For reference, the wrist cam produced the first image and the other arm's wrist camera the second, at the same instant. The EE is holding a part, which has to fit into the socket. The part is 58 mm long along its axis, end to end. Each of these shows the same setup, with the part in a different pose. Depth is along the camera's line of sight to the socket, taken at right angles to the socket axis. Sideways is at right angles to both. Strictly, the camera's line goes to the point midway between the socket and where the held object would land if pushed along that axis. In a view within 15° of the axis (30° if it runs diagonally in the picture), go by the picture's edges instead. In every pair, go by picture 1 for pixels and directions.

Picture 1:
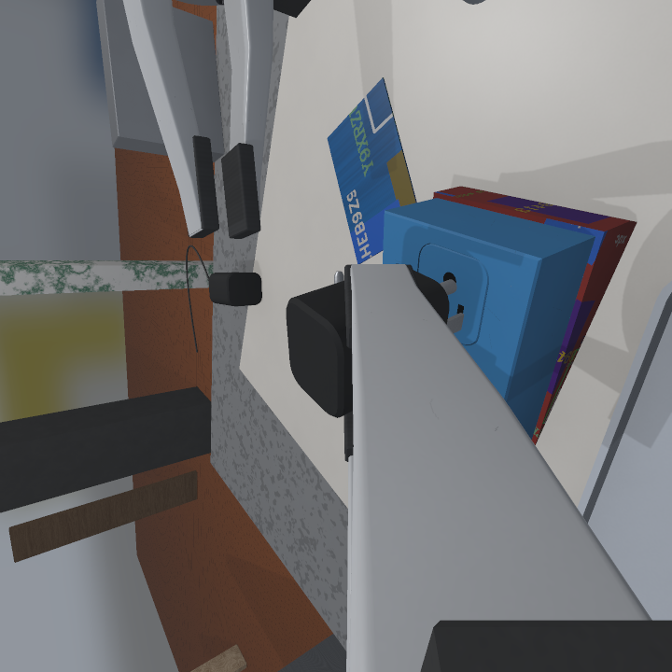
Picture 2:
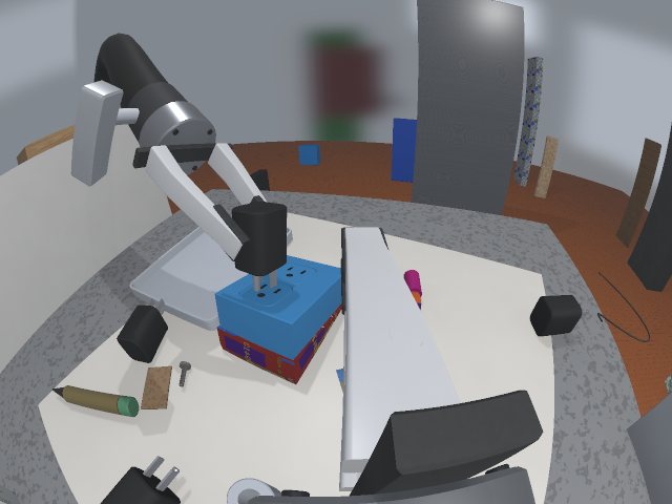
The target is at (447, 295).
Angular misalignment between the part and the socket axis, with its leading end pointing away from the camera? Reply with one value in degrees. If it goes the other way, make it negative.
0.0

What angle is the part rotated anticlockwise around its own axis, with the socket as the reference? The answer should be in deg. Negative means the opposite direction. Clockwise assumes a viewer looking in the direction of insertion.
-2.2

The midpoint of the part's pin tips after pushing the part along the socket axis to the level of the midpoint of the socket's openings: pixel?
(454, 298)

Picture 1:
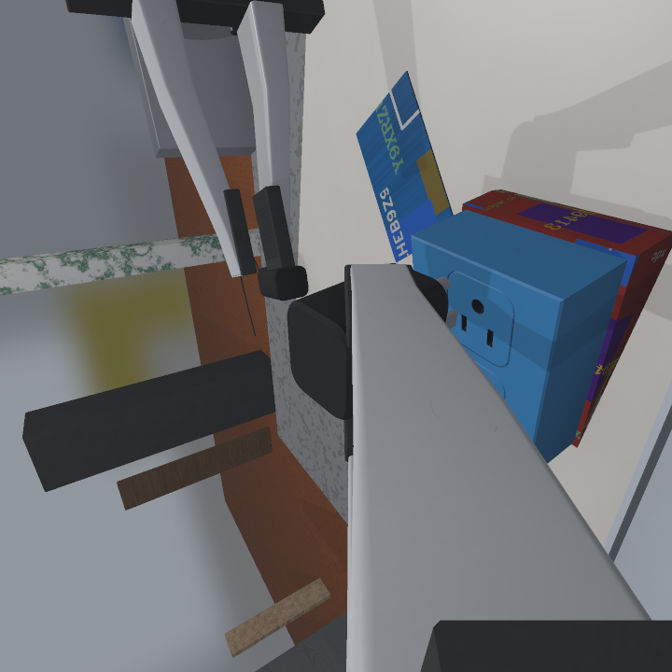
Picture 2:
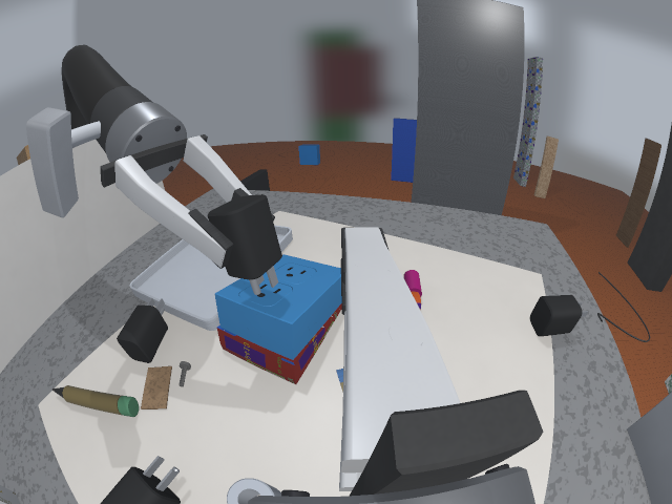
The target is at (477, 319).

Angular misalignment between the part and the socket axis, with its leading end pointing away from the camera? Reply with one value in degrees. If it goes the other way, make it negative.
+14.1

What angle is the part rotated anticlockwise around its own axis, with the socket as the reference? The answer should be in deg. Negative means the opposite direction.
-2.0

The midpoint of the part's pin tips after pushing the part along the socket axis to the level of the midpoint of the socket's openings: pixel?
(463, 286)

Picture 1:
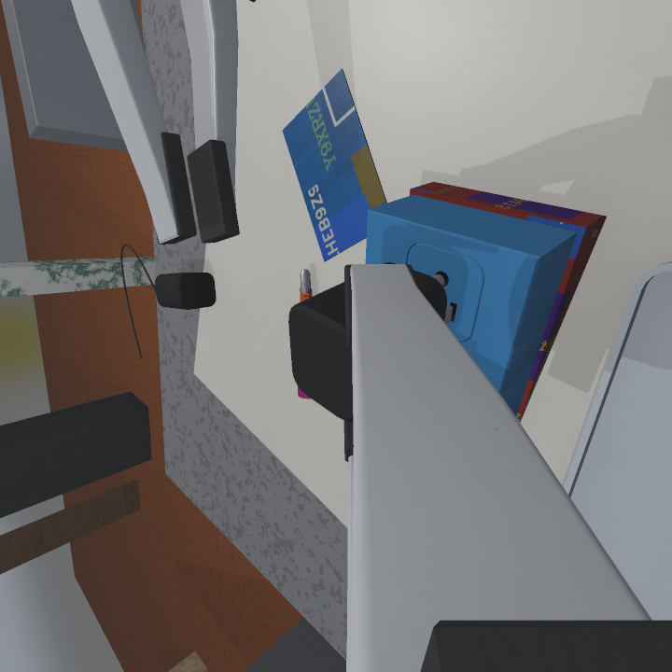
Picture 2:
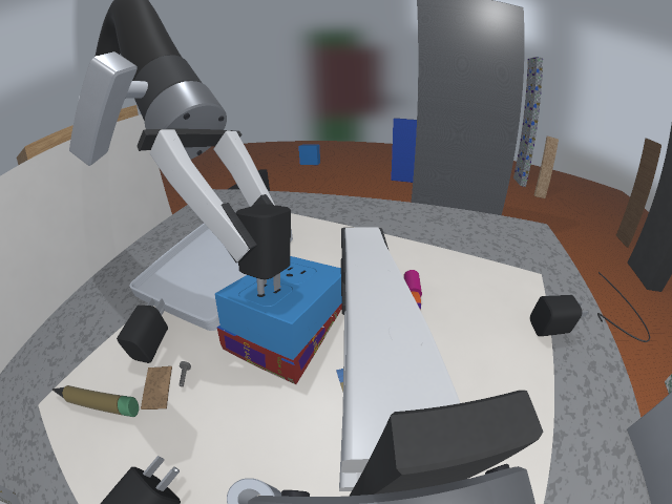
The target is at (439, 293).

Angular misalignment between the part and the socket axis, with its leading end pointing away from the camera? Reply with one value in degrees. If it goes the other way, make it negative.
0.0

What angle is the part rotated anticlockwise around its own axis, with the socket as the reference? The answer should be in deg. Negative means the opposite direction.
0.0

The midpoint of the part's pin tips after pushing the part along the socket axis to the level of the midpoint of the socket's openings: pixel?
(439, 293)

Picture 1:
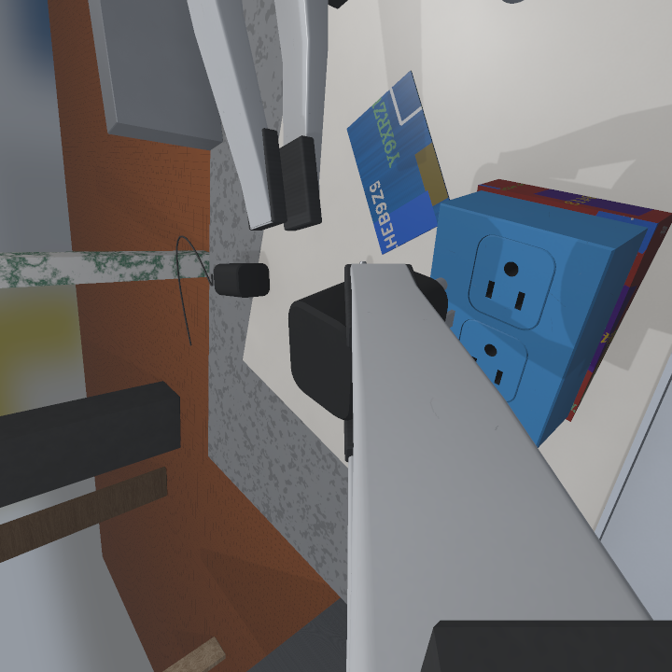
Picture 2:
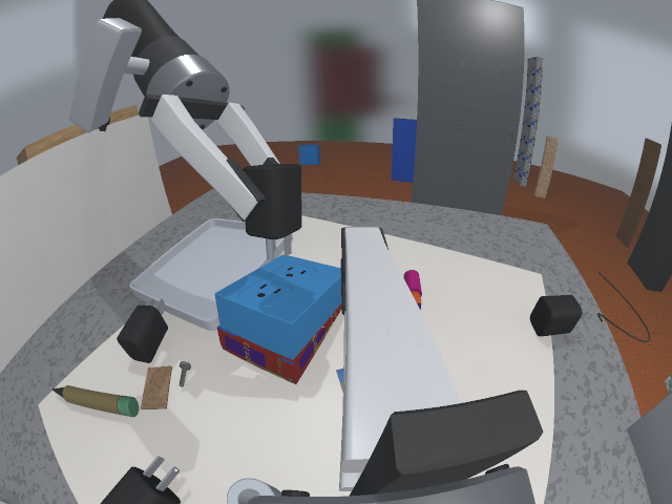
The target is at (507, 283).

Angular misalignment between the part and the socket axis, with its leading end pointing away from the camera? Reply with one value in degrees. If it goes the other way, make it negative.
+2.3

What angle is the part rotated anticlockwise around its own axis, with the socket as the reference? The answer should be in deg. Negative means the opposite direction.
0.0

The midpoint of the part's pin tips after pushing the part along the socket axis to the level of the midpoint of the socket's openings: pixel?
(485, 275)

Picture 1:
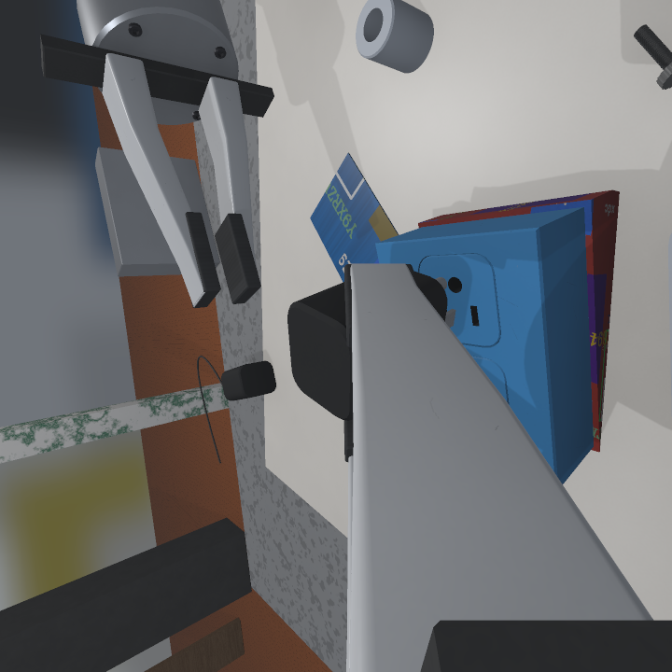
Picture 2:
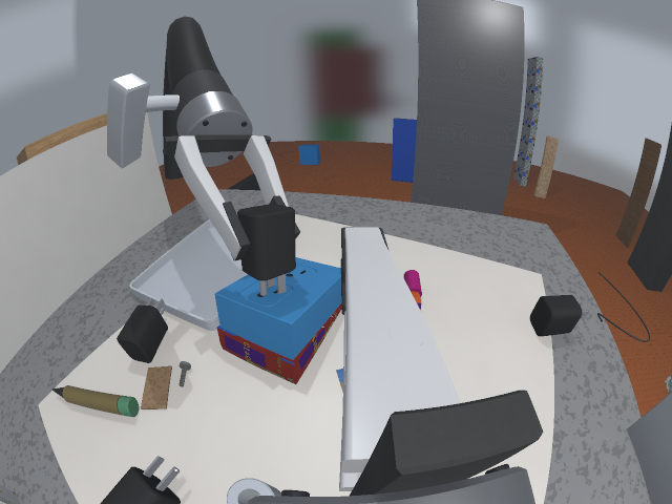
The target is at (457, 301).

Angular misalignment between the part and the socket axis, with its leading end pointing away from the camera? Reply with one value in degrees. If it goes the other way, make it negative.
+1.9

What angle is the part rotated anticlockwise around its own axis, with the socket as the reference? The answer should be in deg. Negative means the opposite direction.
-18.0

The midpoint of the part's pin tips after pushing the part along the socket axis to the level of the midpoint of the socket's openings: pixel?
(444, 296)

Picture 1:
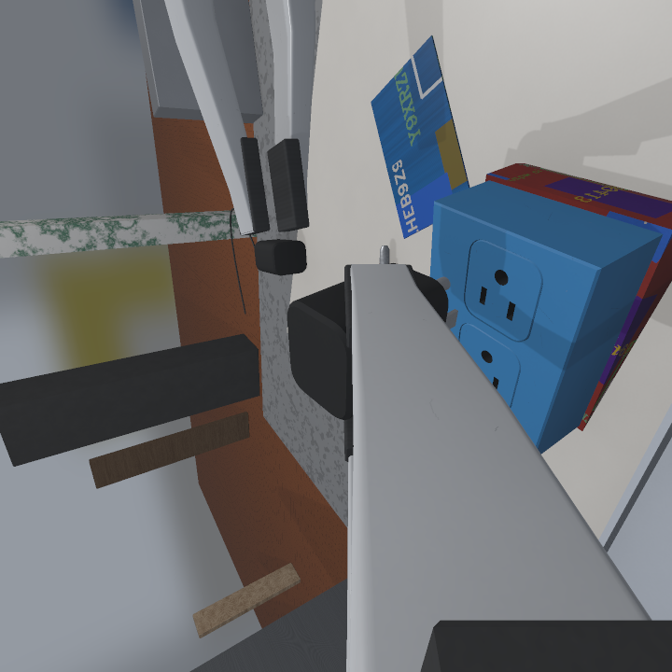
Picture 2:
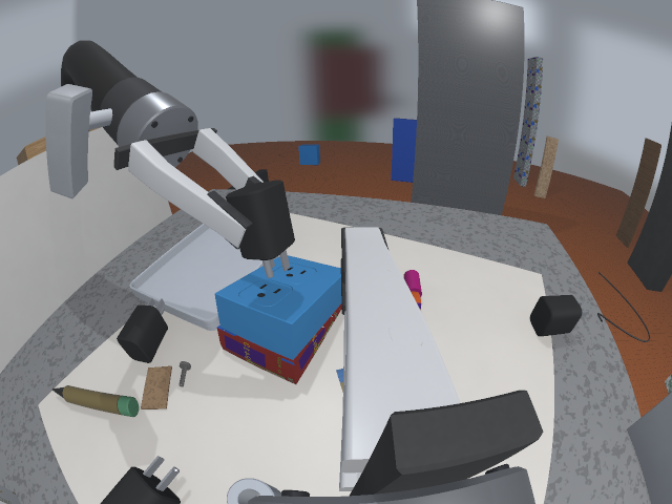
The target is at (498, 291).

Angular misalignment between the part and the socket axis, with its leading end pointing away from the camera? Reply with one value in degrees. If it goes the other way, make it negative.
+12.4

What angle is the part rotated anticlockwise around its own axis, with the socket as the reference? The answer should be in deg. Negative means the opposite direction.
+1.5

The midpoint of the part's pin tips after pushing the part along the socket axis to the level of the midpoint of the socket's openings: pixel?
(479, 280)
